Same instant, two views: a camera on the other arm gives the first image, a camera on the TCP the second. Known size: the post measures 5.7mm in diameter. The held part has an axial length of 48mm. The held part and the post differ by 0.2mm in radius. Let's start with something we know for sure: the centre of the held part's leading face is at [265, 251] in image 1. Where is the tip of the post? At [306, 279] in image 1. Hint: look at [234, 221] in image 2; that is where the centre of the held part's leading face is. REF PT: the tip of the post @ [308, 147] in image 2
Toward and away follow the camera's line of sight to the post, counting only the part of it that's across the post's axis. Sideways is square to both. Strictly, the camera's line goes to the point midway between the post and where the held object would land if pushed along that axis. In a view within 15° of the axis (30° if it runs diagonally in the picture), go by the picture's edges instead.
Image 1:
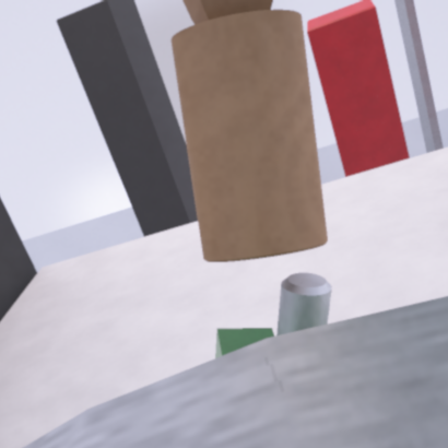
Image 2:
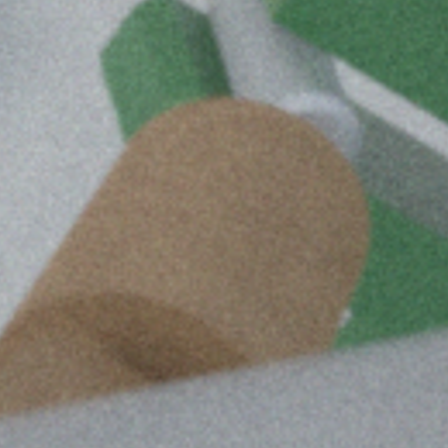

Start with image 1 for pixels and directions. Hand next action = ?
Swing the held part's tail end 12.2 deg to the right and 14.5 deg toward the viewer, pivoting on its leading end. Move the held part 4.9 mm to the right and 0.7 mm toward the viewer. Then slide it straight on.
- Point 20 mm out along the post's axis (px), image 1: [325, 95]
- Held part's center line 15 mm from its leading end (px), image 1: [247, 116]
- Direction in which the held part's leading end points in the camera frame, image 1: [0.15, 0.97, 0.18]
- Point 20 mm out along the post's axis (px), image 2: [373, 327]
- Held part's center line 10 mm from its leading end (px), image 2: [192, 301]
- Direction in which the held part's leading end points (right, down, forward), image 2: [0.37, -0.47, 0.80]
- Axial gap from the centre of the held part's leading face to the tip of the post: 2.7 mm
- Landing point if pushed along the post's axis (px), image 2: [228, 199]
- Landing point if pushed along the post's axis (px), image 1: [263, 274]
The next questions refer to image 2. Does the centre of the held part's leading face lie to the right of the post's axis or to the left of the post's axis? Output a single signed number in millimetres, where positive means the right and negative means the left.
-4.8
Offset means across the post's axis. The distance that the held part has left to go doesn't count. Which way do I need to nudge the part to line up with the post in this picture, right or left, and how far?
Right, 4.8 mm
